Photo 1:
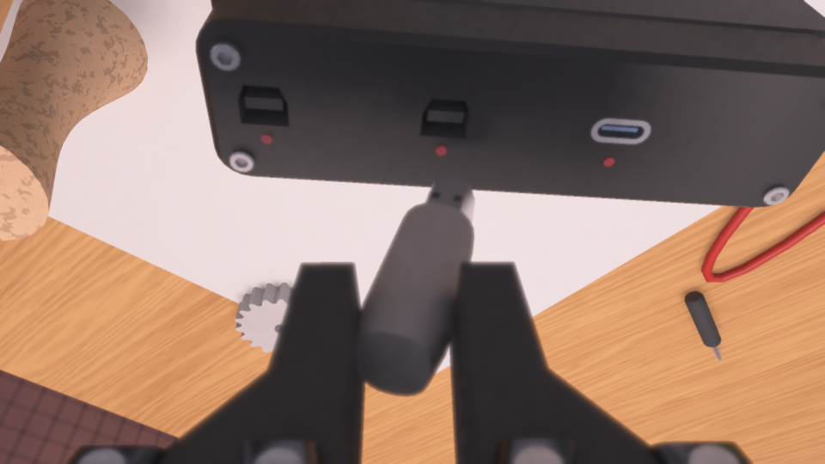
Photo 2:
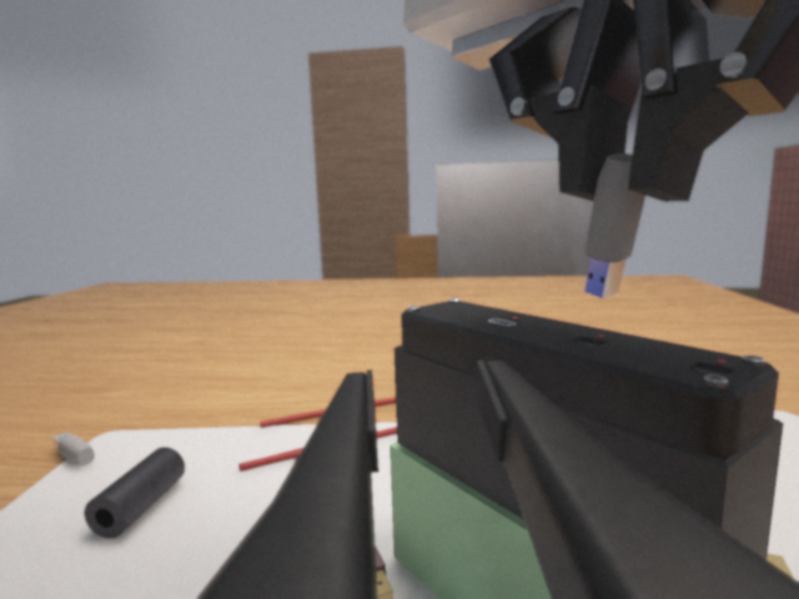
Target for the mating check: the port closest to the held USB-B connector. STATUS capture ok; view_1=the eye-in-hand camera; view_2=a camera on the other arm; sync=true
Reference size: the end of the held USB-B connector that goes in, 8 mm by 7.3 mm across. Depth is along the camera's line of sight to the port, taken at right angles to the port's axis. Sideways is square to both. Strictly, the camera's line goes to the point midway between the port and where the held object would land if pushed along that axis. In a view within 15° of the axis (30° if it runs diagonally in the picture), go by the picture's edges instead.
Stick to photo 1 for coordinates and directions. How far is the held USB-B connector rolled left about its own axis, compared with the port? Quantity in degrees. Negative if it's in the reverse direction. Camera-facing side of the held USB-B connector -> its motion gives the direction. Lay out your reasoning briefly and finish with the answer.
Across its tip, its midline runs from (428, 195) to (474, 201)
Matched to the port, that would run from (429, 193) to (474, 203)
So it's rolled about 5° left
=> 5

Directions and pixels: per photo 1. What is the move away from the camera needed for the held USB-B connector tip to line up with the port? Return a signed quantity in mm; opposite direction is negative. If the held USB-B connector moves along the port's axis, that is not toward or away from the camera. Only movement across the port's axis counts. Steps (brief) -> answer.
Photo 1: tip at (451, 198), port at (445, 119)
Photo 2: tip at (599, 291), port at (587, 341)
Let g be the gap along the axis, d the offset away from photo 1's camera, and s the offset to the right in photo 1
s ≈ -0.2 mm
In photo 1 it looks 13.4 mm out along the axis: 0.55 g + 0.83 d = 13.4
In photo 2 it looks 14.7 mm out along the axis: 0.96 g + 0.25 d + 0.09 s = 14.7
Solving: g = 13.4 mm, d = 7.2 mm
=> -7.2

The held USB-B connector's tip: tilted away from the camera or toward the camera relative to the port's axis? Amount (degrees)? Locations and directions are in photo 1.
Away, 12 degrees

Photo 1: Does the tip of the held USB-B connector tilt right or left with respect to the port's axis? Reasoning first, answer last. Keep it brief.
Tip at (451, 198)
30 mm back along its center line: (409, 315)
If it were straight, that would be at (465, 347)
The difference has a component of 50.9 px left
At about 7.67 px/mm, that's 50.9 / 7.67 = 6.6 mm
Its rear end leans asin(6.6 / 30) = 13° that way, so its tip points right
=> Right
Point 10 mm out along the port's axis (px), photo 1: (449, 152)
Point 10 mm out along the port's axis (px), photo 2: (588, 307)
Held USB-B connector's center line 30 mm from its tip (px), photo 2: (621, 190)
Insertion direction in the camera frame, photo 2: [0.03, 0.98, 0.19]
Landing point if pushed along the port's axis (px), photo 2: (597, 336)
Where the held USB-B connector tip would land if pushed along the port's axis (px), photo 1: (447, 151)

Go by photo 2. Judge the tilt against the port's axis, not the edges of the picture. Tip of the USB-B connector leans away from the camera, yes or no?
Yes

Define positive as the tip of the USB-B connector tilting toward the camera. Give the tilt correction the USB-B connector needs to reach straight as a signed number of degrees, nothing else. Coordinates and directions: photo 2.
16

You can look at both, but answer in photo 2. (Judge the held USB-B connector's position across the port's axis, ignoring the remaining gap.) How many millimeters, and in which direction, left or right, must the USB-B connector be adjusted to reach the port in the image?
2.7 mm, left

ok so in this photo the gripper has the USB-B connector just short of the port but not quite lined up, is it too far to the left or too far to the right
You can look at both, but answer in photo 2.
too far to the right
